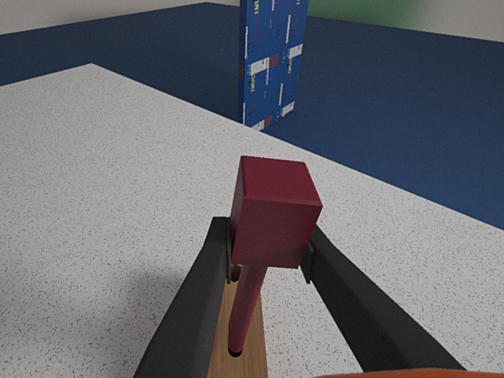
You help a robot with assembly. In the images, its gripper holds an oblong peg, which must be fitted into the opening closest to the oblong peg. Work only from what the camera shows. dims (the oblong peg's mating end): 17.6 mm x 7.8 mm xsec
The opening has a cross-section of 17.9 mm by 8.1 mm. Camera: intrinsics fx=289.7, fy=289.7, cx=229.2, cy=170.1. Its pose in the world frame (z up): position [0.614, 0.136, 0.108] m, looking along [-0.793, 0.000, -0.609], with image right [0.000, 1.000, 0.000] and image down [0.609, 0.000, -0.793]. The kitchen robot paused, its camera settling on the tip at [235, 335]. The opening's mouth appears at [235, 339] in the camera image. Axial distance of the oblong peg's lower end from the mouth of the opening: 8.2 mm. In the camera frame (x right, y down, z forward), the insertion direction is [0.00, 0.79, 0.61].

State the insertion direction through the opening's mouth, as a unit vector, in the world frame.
[0.00, 0.00, -1.00]
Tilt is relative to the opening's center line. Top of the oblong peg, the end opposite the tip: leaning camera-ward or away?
Away
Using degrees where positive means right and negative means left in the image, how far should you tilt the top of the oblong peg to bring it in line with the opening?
-7°
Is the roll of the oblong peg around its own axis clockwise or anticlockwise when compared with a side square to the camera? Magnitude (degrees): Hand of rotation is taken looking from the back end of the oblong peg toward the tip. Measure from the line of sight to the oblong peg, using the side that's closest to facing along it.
17° anticlockwise
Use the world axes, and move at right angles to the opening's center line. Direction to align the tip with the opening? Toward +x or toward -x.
-x
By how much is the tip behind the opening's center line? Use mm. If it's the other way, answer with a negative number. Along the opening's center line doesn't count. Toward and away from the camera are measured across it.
-1.5
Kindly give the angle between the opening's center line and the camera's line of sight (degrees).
22
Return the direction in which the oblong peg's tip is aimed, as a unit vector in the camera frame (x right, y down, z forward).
[-0.13, 0.82, 0.55]
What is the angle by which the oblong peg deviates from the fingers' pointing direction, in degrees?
72
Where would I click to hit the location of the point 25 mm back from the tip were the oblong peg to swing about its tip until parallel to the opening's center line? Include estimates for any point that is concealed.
[235, 312]
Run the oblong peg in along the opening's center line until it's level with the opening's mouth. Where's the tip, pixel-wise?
[235, 342]
